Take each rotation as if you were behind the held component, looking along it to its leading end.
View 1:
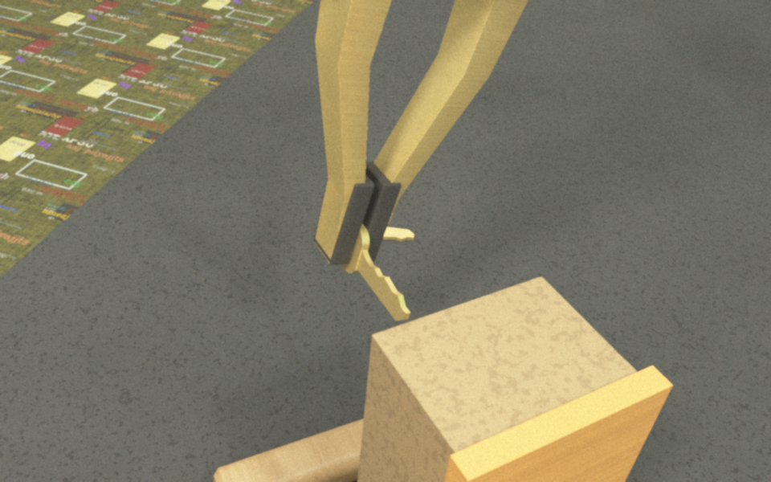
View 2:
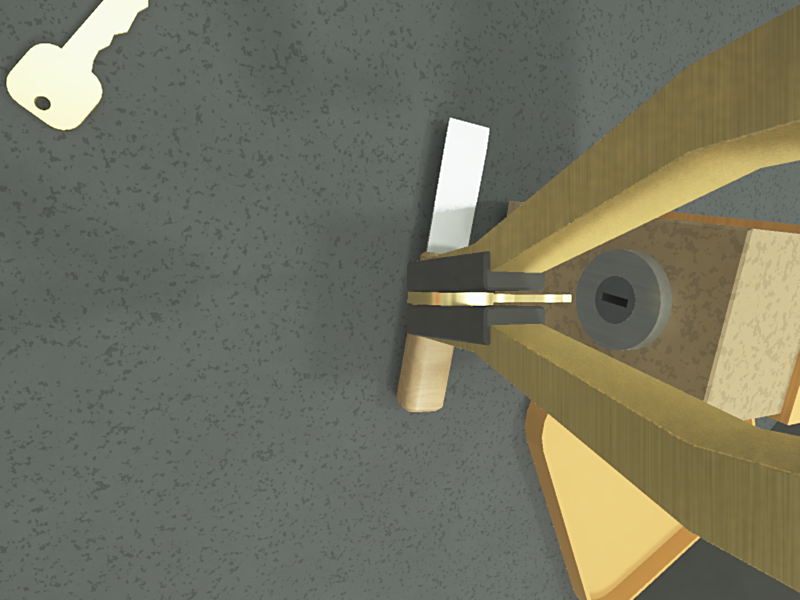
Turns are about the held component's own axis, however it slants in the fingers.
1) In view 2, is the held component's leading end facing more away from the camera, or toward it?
Away
